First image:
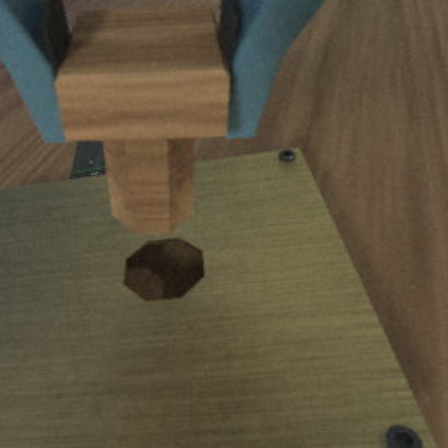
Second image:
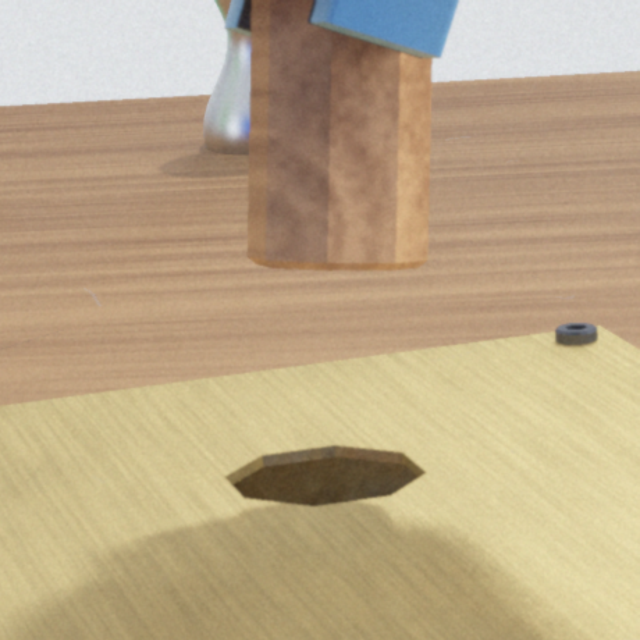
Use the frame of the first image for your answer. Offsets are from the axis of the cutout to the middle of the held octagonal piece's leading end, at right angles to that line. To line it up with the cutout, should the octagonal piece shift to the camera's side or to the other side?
the other side
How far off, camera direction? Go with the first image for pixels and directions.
3.9 mm too close to the camera.
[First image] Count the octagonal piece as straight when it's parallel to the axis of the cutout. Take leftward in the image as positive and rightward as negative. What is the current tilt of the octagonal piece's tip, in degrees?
7°
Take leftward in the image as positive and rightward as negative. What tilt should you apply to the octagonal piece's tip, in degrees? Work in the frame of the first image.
-7°
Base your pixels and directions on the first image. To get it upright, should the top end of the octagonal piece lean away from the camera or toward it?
away
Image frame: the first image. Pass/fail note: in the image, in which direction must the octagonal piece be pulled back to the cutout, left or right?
Left
